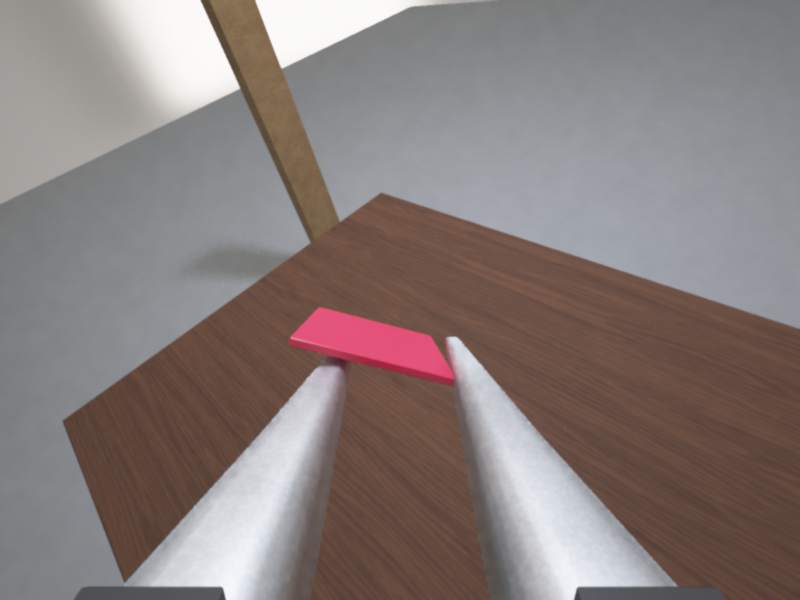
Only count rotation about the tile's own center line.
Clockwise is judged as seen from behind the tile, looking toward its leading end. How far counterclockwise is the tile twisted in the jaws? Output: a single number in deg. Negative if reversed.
-15
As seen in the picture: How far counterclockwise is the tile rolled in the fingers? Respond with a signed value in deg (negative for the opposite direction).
-15
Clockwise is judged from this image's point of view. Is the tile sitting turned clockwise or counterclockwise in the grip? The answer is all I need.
clockwise
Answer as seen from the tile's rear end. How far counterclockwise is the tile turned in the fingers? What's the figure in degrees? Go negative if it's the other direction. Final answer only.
-15
